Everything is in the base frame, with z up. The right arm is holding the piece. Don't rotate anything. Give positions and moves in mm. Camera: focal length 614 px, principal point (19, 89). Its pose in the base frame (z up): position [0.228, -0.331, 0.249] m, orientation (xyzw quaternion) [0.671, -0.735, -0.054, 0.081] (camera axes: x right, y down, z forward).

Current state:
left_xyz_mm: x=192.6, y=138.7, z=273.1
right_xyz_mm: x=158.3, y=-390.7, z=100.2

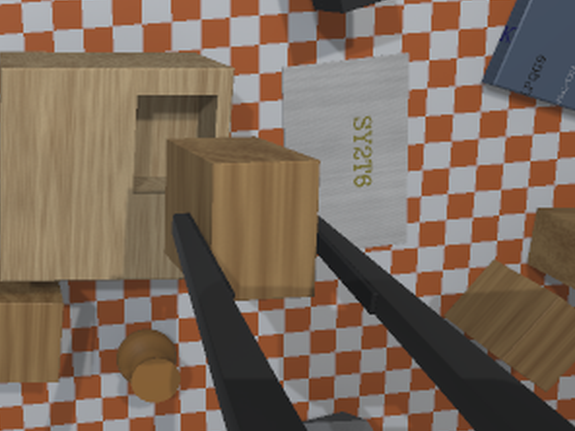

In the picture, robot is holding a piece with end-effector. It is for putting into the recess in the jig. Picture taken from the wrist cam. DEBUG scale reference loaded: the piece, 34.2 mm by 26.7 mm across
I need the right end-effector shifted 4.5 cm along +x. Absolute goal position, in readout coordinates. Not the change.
x=203.3, y=-390.7, z=100.2
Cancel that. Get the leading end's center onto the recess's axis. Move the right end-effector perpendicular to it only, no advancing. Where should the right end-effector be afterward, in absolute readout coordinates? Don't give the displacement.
x=163.0, y=-391.5, z=100.2
